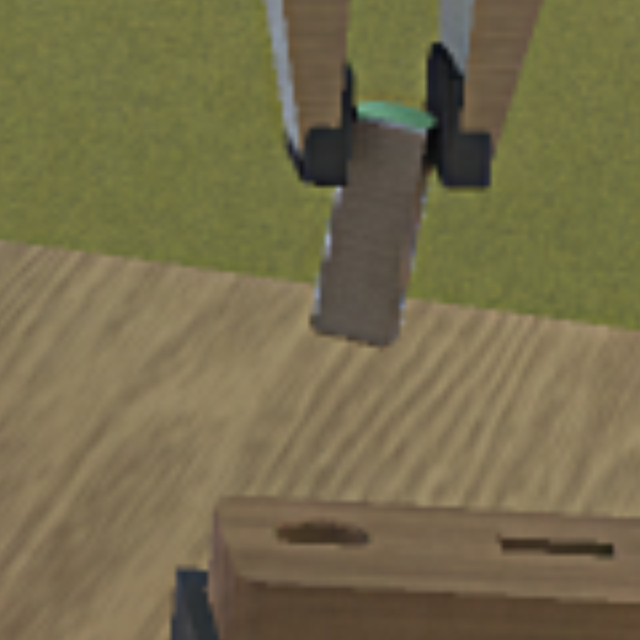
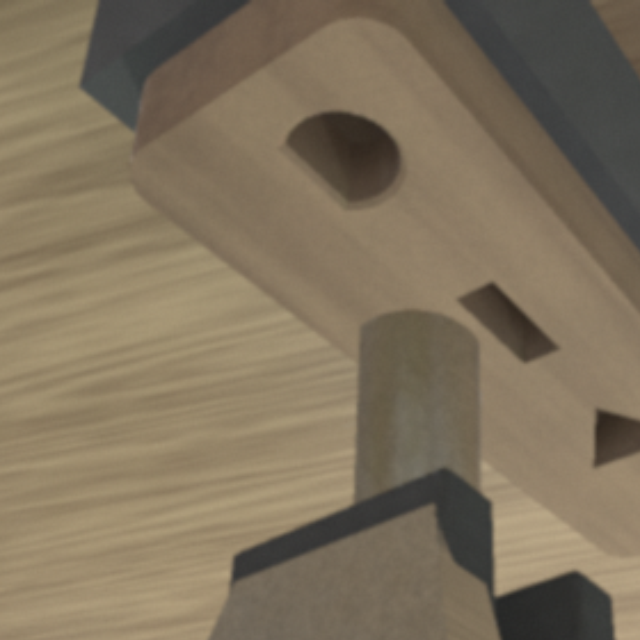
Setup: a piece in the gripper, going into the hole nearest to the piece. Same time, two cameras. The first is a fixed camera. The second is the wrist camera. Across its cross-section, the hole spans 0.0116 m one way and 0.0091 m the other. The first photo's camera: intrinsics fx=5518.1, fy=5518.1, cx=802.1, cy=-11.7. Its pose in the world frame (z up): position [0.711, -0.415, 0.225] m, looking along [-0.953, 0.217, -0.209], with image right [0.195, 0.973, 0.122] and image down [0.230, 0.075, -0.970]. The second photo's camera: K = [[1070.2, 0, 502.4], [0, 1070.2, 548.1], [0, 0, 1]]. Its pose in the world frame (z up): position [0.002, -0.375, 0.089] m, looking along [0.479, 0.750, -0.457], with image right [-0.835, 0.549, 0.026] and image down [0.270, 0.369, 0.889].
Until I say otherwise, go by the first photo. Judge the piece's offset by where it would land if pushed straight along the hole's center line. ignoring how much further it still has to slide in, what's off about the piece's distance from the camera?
it's too far

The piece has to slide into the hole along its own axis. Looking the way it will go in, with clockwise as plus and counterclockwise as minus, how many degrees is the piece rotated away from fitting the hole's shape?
+18°

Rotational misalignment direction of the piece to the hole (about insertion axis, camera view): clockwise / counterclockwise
clockwise

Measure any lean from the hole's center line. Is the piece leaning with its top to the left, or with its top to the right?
Top to the right

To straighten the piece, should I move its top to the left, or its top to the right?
Top to the left

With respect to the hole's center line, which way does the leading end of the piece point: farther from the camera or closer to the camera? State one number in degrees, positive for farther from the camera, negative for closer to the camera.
3

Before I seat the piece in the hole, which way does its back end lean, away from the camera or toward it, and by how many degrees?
Toward the camera, by 3 degrees.

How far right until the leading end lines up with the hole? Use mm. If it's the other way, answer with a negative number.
-1.4

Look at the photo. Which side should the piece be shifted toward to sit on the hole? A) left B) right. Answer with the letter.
A
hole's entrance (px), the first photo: (320, 534)
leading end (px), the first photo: (352, 334)
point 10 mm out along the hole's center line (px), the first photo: (328, 458)
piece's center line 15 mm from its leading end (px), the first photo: (374, 223)
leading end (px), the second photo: (415, 343)
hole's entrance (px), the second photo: (342, 163)
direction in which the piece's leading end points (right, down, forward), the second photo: [-0.02, -0.93, 0.37]
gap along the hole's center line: 24.0 mm
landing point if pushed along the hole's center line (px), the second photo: (418, 145)
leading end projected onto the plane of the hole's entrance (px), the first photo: (332, 516)
